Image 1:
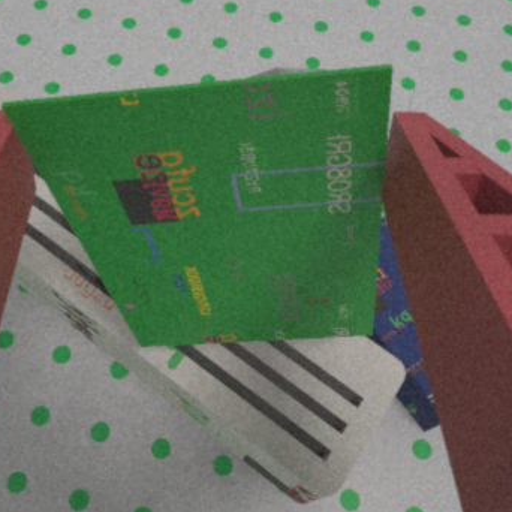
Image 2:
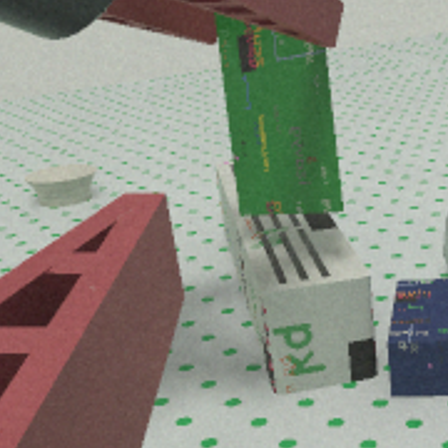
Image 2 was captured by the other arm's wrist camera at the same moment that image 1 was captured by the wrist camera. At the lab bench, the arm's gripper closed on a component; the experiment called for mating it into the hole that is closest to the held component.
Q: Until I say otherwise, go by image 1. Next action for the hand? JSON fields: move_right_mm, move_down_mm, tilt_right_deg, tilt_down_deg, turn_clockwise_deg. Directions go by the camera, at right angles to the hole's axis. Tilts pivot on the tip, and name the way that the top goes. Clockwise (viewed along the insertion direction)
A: {"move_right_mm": 0.2, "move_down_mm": 0.9, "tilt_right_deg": 10, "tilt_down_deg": 9, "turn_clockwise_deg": 36}

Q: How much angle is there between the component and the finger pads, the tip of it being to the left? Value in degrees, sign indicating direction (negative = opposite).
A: -9
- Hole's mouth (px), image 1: [250, 359]
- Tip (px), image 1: [254, 340]
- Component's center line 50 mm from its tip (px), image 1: [225, 225]
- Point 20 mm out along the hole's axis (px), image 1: [256, 338]
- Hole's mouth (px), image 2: [292, 254]
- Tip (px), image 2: [289, 214]
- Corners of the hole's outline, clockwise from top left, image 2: [277, 232], [285, 231], [309, 279], [301, 280]
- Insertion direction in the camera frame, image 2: [0.05, 0.93, 0.36]
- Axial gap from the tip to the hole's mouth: 15.5 mm
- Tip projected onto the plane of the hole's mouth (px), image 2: [293, 253]
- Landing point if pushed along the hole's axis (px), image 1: [249, 355]
